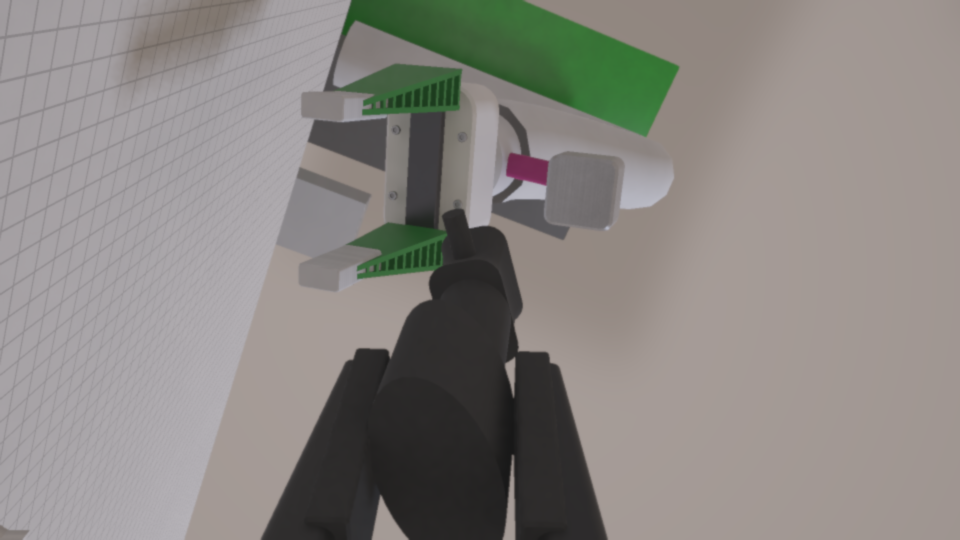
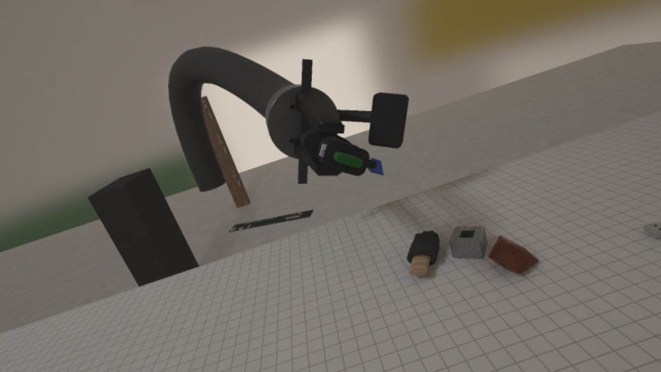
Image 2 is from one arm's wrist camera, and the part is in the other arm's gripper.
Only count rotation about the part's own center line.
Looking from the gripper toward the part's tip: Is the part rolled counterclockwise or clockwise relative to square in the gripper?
counterclockwise
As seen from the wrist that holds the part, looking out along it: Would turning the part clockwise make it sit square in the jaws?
yes
